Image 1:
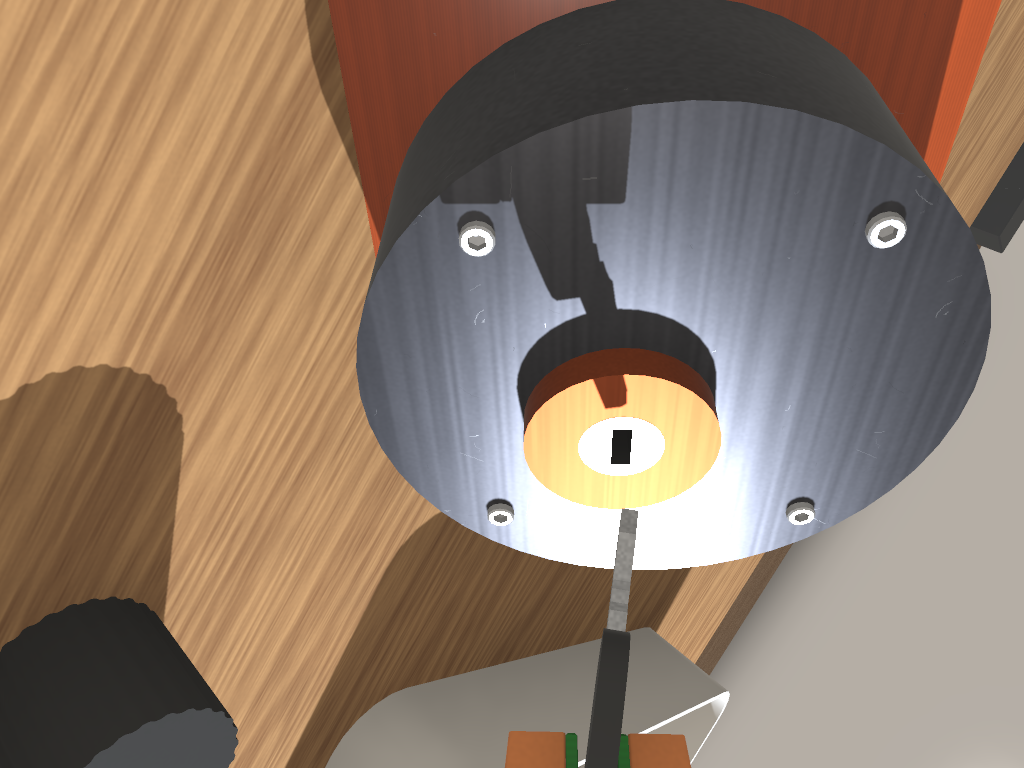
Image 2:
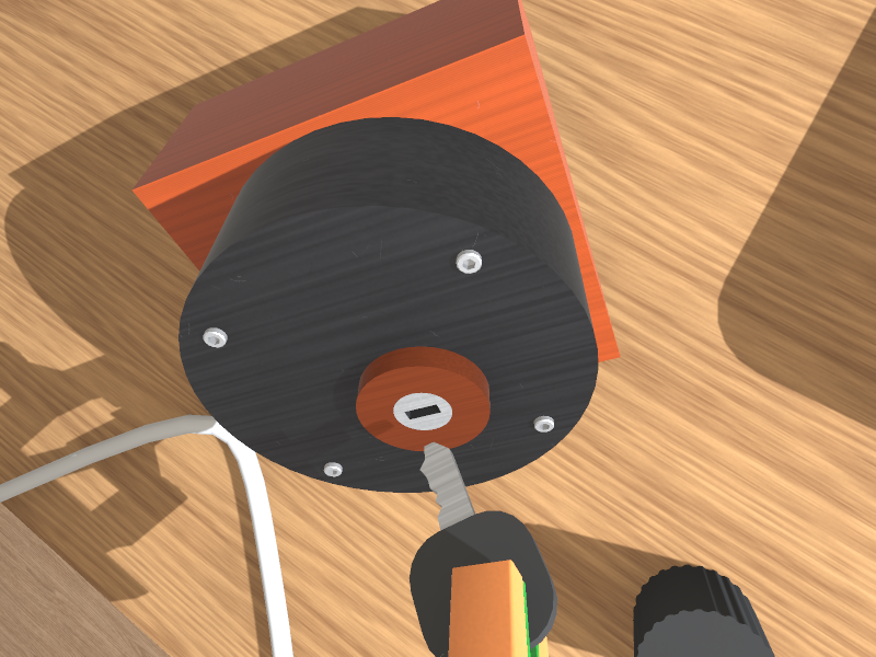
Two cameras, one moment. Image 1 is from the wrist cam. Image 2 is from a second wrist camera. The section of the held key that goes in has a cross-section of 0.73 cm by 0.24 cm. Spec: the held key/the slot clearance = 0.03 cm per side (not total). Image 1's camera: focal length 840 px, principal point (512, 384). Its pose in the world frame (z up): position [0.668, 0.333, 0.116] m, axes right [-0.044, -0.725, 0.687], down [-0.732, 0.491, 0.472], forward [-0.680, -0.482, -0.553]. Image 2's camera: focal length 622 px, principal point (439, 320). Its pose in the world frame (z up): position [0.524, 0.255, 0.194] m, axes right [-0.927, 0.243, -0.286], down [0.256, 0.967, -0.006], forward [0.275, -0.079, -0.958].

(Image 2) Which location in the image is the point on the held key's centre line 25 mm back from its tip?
(470, 557)
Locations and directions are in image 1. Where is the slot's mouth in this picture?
(621, 447)
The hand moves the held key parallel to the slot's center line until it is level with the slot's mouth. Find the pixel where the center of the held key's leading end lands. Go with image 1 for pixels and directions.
(624, 458)
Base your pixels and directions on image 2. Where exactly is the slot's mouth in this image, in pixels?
(422, 412)
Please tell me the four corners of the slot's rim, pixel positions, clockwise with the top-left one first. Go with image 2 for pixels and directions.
(404, 411), (436, 404), (441, 412), (409, 419)
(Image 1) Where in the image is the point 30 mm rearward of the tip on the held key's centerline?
(604, 726)
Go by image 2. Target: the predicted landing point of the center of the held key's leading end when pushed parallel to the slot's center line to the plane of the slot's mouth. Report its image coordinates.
(432, 407)
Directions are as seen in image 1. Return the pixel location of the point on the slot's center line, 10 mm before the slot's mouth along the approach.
(625, 497)
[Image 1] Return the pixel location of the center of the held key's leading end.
(629, 512)
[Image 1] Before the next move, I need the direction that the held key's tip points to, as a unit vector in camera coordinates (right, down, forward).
[0.18, -0.85, 0.49]
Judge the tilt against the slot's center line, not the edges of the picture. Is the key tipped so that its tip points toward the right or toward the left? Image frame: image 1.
Its tip points toward the right.
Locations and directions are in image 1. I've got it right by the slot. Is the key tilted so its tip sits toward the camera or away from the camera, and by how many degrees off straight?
Tip toward the camera, 16°
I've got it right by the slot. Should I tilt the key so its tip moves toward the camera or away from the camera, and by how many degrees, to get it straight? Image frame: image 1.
Tip away from the camera, 16°
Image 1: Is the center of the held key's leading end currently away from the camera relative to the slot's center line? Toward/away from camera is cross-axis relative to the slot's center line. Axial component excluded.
Yes
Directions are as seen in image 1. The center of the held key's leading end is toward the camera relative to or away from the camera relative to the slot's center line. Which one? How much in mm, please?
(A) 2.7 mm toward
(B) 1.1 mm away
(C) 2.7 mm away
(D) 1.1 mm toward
C
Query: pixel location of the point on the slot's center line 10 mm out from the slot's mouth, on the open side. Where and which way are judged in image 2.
(420, 448)
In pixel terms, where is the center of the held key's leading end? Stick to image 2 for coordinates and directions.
(430, 446)
